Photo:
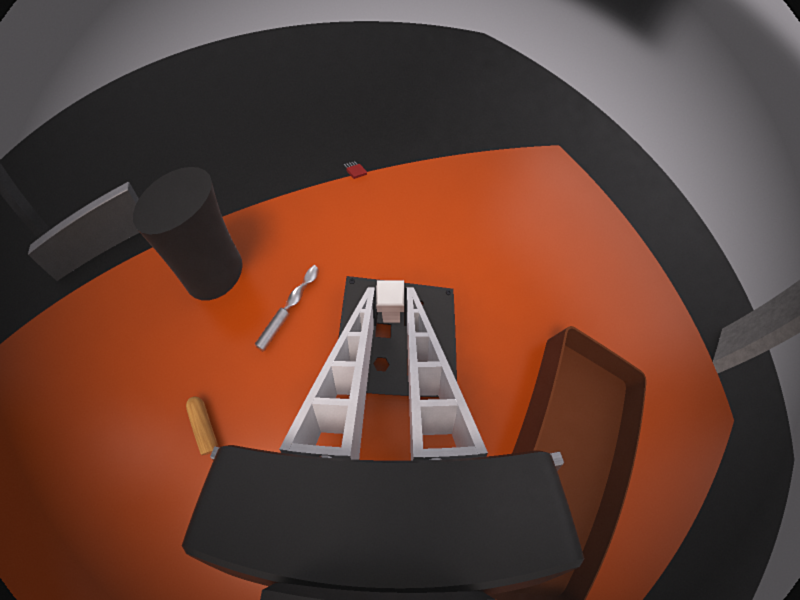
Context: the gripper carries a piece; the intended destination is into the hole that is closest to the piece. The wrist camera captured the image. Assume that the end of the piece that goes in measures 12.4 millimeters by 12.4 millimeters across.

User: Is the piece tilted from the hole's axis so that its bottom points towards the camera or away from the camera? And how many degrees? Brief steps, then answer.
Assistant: Bottom at [391, 315]
30 mm back along its center line: [390, 299]
If it were straight, that would be at [398, 296]
The difference has a component of 4.4 px towards the camera
At about 1.33 px/mm, that's 4.4 / 1.33 = 3.3 mm
Its top leans asin(3.3 / 30) = 6° that way, so its bottom points away from the camera
So: away, 6°

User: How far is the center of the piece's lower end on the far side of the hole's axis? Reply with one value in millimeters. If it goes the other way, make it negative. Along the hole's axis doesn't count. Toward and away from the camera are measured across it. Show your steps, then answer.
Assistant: Bottom at [391, 315], hole at [383, 330]
Gap along the axis ≈ 26.6 mm
Pushed straight in, it lands at [387, 327]
Its miss has a component of 3.4 px away from the camera
Scale that way ≈ 1.12 px/mm
Offset = 3.4 / 1.12 = 3.0 mm
So: 3.0

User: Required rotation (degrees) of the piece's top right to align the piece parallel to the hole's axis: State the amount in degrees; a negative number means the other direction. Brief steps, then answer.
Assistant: Bottom at [391, 315]
30 mm back along its center line: [390, 299]
If it were straight, that would be at [398, 296]
The difference has a component of 6.6 px left
At about 1.52 px/mm, that's 6.6 / 1.52 = 4.3 mm
Its top leans asin(4.3 / 30) = 8° that way, so its bottom points right
So: 8
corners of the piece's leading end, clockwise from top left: [383, 307], [400, 307], [400, 322], [383, 322]
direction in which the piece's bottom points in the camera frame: [0.00, 0.40, 0.92]
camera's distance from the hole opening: 25.0 cm
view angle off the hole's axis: 22°
